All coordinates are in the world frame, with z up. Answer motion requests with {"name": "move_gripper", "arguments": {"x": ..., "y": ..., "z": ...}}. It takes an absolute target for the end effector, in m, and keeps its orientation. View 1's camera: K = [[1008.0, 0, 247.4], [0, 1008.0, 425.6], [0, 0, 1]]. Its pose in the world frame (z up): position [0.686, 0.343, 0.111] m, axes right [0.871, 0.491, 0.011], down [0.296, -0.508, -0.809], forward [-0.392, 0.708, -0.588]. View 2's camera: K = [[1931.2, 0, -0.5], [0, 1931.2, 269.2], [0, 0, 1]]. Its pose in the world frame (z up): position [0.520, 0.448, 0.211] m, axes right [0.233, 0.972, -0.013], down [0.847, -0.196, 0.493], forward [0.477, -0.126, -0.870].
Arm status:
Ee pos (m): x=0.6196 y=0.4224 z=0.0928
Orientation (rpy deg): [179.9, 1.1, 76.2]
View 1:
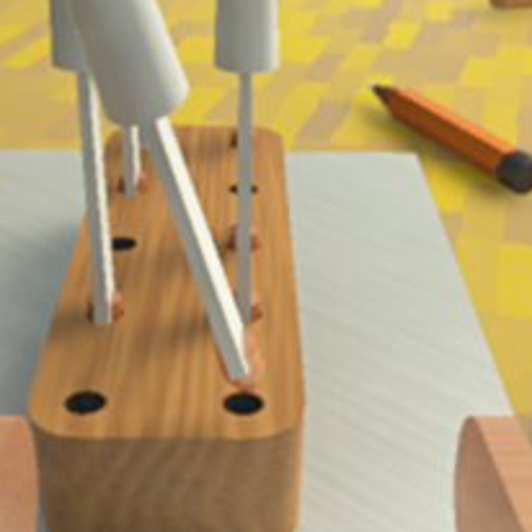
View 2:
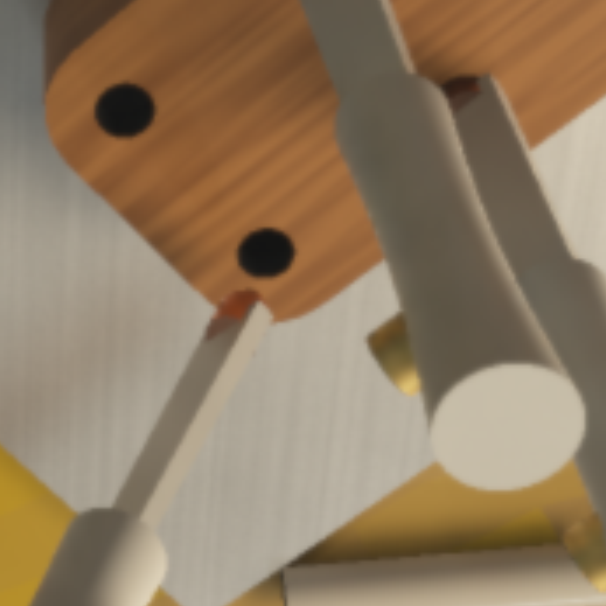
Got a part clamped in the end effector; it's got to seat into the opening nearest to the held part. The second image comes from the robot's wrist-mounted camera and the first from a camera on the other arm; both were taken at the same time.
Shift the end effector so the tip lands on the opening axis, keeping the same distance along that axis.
{"name": "move_gripper", "arguments": {"x": 0.6174, "y": 0.4248, "z": 0.0928}}
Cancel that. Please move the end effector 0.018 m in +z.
{"name": "move_gripper", "arguments": {"x": 0.6196, "y": 0.4224, "z": 0.1108}}
